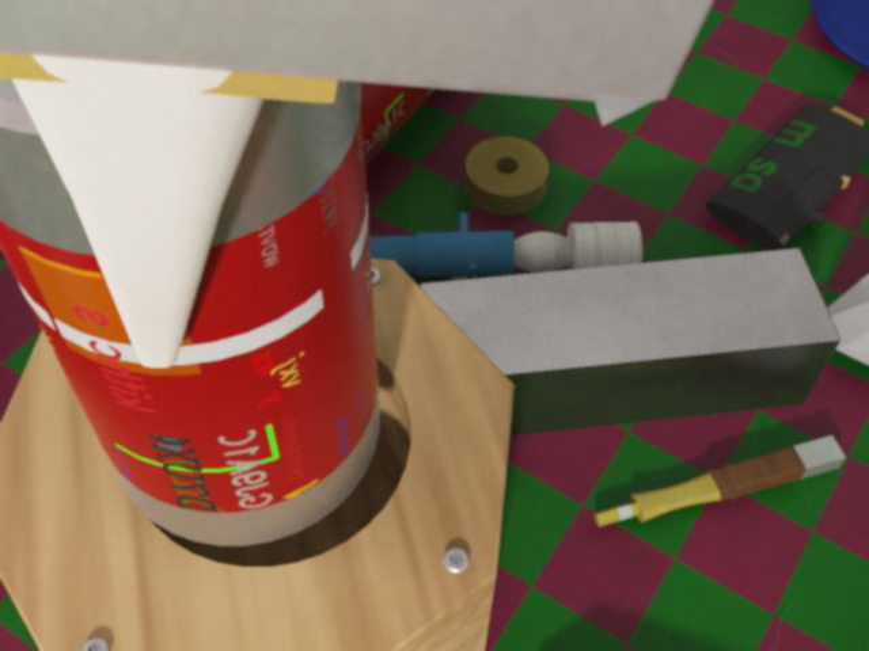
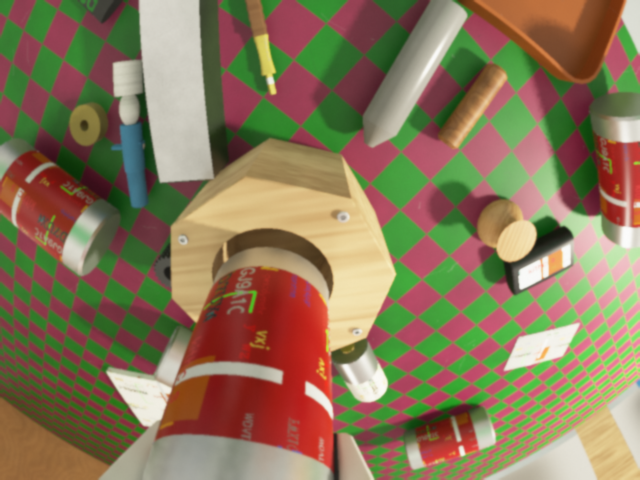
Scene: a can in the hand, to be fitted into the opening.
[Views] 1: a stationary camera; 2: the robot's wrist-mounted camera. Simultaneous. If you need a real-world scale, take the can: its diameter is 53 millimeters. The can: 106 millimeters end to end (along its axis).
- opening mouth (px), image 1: [270, 434]
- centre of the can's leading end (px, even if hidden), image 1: [248, 427]
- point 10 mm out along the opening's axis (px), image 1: [264, 408]
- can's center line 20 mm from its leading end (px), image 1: [234, 372]
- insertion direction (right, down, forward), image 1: [-0.01, 0.59, 0.81]
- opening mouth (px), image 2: [271, 282]
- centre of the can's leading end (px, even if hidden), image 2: [271, 293]
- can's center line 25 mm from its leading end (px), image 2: [264, 332]
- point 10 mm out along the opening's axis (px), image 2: [268, 296]
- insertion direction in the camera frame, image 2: [0.00, -0.50, 0.87]
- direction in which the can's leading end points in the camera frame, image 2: [0.00, -0.50, 0.87]
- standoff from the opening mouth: 3 mm
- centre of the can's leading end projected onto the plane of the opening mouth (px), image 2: [271, 289]
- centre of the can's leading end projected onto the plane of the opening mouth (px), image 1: [250, 435]
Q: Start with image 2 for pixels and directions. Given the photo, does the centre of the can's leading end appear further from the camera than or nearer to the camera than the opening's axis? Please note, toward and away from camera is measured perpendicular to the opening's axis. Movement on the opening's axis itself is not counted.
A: further
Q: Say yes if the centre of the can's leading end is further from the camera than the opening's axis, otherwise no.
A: yes
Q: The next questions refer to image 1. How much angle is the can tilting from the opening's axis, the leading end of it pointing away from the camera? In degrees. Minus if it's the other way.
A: 0
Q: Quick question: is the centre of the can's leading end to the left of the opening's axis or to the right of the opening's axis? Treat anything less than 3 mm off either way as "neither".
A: left
